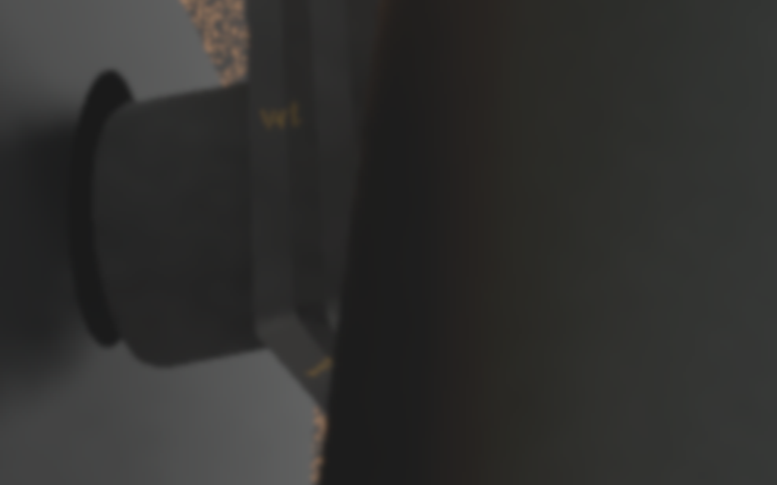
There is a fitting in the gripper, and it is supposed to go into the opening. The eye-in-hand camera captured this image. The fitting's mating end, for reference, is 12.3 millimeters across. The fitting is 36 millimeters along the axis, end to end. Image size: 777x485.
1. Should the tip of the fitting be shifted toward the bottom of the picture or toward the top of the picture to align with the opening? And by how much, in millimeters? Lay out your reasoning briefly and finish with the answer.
Tip at (137, 235), opening at (112, 206)
Gap along the axis ≈ 1.4 mm
Pushed straight in, it lands at (107, 237)
Its miss has a component of 30.7 px toward the bottom of the picture
Scale that way ≈ 21.95 px/mm
Offset = 30.7 / 21.95 = 1.4 mm
=> 1.4 mm up
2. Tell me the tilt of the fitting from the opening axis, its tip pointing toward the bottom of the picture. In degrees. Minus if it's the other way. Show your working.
Tip at (137, 235)
10 mm back along its center line: (353, 195)
If it were straight, that would be at (356, 221)
The difference has a component of 25.7 px toward the top of the picture
At about 21.86 px/mm, that's 25.7 / 21.86 = 1.2 mm
Its tail end leans asin(1.2 / 10) = 7° that way, so its tip points toward the bottom of the picture
=> 7
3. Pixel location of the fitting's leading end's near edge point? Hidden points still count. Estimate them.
(95, 240)
